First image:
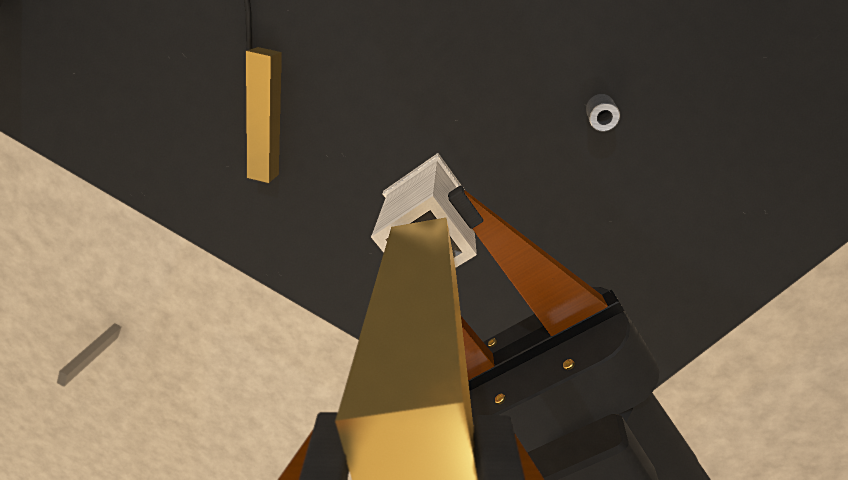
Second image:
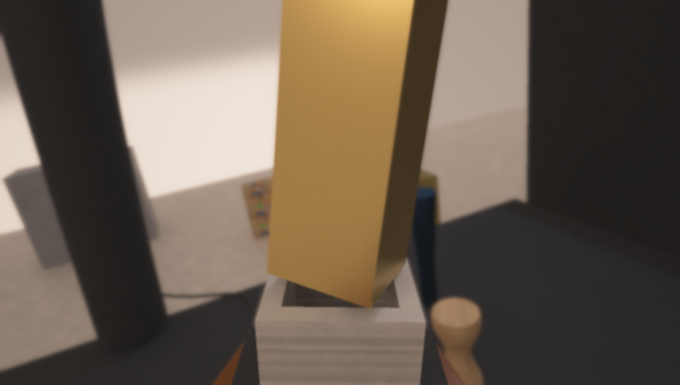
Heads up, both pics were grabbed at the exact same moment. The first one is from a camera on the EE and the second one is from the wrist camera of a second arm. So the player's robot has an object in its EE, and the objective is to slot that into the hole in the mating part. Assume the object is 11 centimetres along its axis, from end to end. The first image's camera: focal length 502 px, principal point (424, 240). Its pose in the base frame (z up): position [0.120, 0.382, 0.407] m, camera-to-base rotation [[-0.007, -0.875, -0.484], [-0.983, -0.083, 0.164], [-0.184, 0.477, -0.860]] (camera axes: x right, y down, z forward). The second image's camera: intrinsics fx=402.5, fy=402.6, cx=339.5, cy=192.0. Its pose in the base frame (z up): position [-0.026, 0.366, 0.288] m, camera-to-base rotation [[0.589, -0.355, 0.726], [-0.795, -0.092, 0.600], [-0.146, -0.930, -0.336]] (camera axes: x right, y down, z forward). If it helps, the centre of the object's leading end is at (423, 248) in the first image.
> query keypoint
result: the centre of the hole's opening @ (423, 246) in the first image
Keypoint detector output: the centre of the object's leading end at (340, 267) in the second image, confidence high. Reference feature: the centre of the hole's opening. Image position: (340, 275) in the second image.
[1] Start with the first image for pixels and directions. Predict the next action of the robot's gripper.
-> Tilt the object's tail end 7 degrees further from the camera, pivoting on its tip. Roll it 25 degrees anticlockwise, as seen from its tail end. Then push it straight in.
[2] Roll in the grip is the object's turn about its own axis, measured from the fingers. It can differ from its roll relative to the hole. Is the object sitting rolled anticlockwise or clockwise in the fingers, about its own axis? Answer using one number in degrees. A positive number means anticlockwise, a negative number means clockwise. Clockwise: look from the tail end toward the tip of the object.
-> 12
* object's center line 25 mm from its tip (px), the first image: (422, 272)
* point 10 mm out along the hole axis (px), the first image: (422, 257)
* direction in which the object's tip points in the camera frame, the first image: [0.02, -0.31, 0.95]
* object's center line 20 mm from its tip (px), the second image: (351, 170)
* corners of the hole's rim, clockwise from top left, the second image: (294, 249), (387, 250), (399, 307), (281, 306)
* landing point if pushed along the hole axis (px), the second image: (340, 275)
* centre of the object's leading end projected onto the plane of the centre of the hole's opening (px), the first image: (424, 246)
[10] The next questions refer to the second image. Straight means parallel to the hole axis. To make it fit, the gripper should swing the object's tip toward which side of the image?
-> Right
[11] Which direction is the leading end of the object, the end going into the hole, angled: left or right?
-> left
